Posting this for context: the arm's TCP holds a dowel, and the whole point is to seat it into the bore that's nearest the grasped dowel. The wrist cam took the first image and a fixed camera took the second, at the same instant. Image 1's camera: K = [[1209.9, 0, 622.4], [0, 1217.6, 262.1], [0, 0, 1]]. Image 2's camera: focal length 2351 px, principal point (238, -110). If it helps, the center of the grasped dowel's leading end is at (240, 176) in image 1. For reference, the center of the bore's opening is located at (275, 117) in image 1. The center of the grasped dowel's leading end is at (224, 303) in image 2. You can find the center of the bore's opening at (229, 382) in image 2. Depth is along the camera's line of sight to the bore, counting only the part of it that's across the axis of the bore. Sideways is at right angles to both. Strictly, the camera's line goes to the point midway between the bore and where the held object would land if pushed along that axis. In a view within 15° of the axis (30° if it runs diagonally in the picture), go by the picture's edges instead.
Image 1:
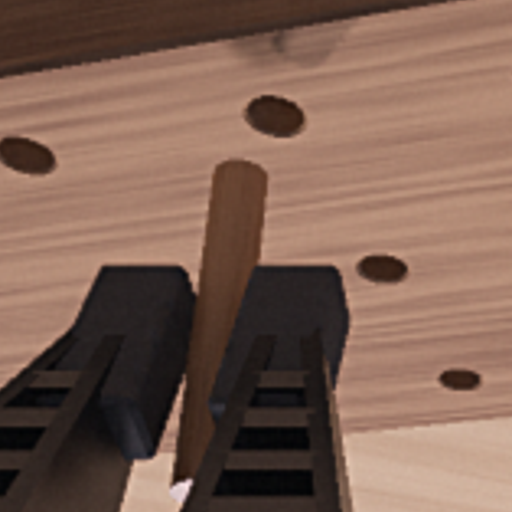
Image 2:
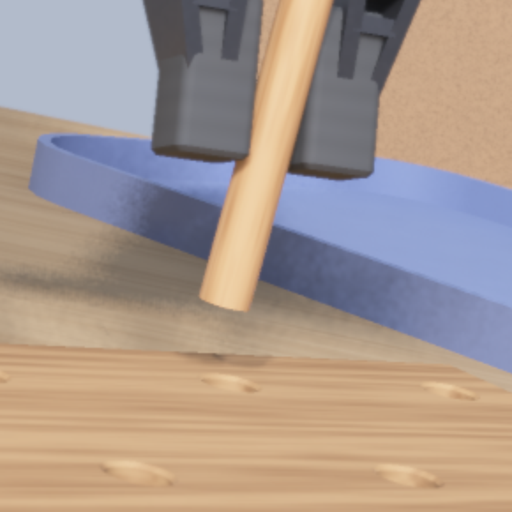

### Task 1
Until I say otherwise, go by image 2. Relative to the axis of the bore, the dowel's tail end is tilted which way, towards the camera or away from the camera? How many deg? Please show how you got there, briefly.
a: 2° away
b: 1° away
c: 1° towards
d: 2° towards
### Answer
Tip at (224, 303)
20 mm back along its center line: (280, 93)
If it were straight, that would be at (265, 90)
The difference has a component of 0.7 px away from the camera
At about 1.0 px/mm, that's 0.7 / 1.0 = 0.7 mm
Its tail end leans asin(0.7 / 20) = 2° that way, so its tip points towards the camera
So: a

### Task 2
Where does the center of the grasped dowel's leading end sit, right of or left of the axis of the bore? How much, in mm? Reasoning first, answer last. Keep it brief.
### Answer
Tip at (224, 303), bore at (229, 382)
Gap along the axis ≈ 7.2 mm
Pushed straight in, it lands at (209, 379)
Its miss has a component of 20.5 px left
Scale that way ≈ 10.84 px/mm
Offset = 20.5 / 10.84 = 1.9 mm
So: left, 1.9 mm

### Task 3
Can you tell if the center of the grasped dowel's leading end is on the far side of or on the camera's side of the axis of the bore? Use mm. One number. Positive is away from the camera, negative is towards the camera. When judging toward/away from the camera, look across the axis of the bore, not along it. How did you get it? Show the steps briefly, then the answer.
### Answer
Image 2: tip at (224, 303), bore at (229, 382)
Image 1: tip at (240, 176), bore at (275, 117)
Let g be the gap along the axis, d the offset away from image 2's camera, and s the offset to the right in image 2
s ≈ -1.9 mm
In image 2 it looks 6.9 mm out along the axis: 0.98 g + 0.21 d = 6.9
In image 1 it looks 5.9 mm out along the axis: 0.78 g - 0.62 d + 0.03 s = 5.9
Solving: g = 7.2 mm, d = -0.6 mm
So: -0.6

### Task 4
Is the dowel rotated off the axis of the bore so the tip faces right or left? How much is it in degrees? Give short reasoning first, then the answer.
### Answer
Tip at (224, 303)
20 mm back along its center line: (280, 93)
If it were straight, that would be at (265, 90)
The difference has a component of 15.6 px right
At about 10.85 px/mm, that's 15.6 / 10.85 = 1.4 mm
Its tail end leans asin(1.4 / 20) = 4° that way, so its tip points left
So: left, 4°
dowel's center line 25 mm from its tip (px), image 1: (211, 424)
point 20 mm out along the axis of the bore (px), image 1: (238, 296)
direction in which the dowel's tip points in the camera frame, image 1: [-0.08, -0.83, 0.55]
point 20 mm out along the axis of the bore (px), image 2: (270, 170)
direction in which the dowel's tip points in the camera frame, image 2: [-0.26, 0.97, -0.02]
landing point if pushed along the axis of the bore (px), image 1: (254, 115)
